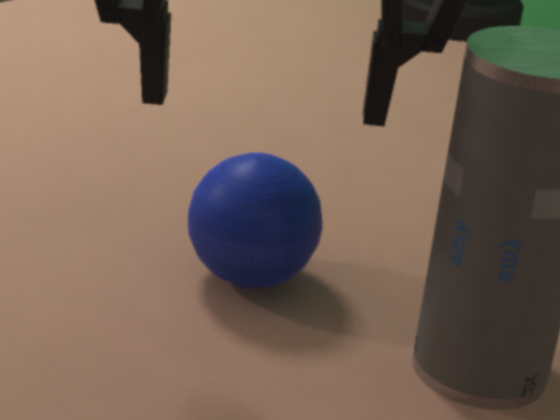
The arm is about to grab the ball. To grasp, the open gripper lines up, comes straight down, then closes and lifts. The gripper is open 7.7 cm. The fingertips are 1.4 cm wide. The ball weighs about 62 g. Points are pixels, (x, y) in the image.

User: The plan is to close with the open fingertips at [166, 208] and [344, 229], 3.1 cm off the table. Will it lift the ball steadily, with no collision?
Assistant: Yes.
